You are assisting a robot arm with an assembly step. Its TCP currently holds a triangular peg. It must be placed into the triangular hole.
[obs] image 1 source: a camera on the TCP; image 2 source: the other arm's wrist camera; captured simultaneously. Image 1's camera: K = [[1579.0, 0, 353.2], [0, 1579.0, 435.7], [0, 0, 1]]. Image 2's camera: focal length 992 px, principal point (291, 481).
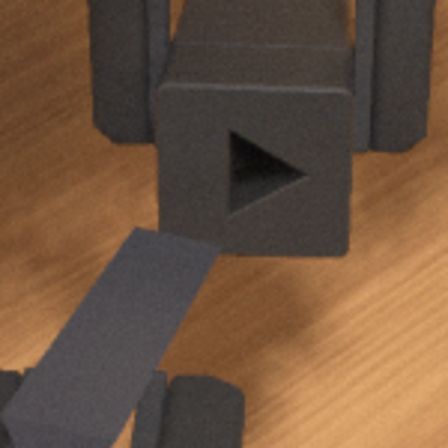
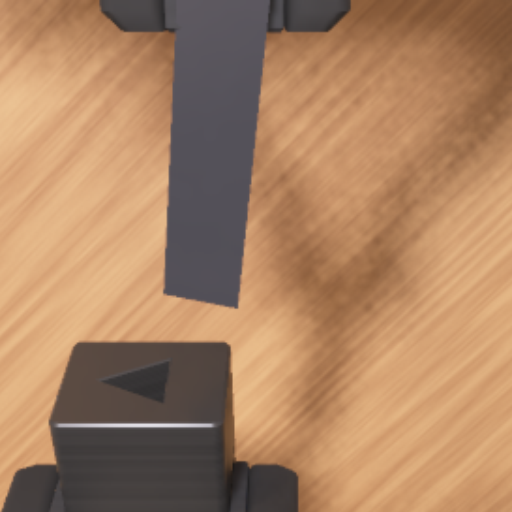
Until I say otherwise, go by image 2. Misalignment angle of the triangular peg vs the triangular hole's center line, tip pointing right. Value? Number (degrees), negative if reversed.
-7
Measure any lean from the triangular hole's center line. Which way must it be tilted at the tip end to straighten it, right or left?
right
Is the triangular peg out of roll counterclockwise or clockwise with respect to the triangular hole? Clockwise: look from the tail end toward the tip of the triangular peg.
Counterclockwise
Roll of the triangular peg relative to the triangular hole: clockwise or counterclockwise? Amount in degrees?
Counterclockwise, 21°
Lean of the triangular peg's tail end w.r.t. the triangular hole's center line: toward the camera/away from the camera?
Toward
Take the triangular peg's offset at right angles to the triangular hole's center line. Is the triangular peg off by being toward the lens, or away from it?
Away from the lens, 5.3 mm.
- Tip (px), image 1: (175, 260)
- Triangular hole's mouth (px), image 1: (254, 174)
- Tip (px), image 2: (205, 290)
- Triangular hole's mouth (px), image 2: (144, 379)
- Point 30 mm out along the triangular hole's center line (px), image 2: (119, 152)
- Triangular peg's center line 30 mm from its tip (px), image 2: (223, 52)
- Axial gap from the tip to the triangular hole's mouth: 9.5 mm
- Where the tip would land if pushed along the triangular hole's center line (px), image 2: (209, 353)
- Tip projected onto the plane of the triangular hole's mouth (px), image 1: (182, 226)
